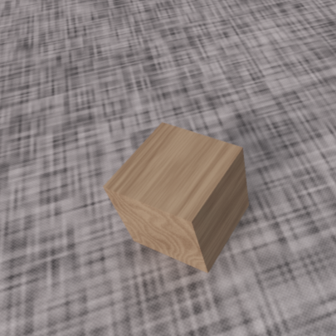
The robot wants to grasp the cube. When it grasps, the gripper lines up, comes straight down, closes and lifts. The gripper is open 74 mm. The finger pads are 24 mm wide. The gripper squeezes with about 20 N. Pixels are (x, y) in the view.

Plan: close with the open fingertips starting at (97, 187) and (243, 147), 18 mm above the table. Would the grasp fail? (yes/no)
yes
